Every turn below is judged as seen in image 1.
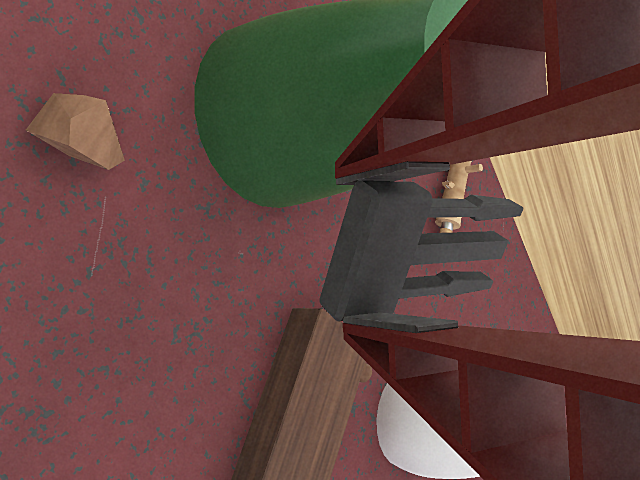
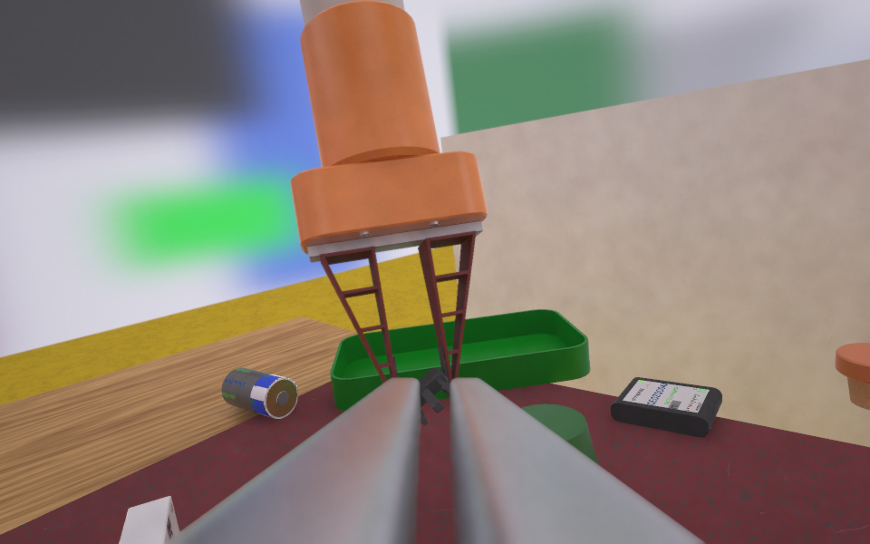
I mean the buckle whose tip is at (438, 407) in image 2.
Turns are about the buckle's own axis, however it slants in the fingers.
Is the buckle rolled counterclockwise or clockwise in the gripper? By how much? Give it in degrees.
Clockwise, 30°
